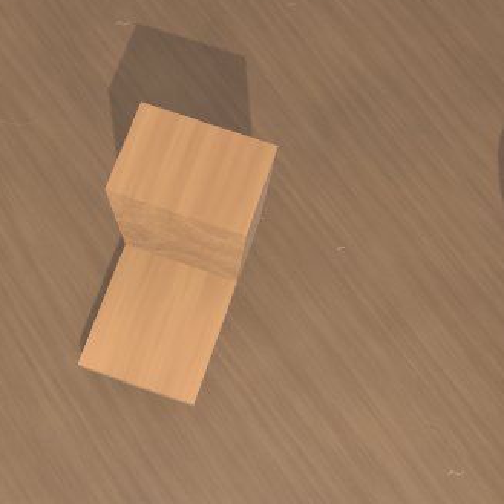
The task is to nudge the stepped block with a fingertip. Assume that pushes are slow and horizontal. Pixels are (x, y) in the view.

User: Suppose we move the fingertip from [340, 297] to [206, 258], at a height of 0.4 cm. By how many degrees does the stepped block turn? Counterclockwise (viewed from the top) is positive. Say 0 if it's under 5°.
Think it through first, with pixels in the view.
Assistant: In the view, it goes mostly left.
The center of mass is at [185, 233]. Projected to the push's height, it's at [187, 251].
The push's line passes through the center of mass.
Pushing left, through the center of mass, slides it with almost no turn.
Answer: 0
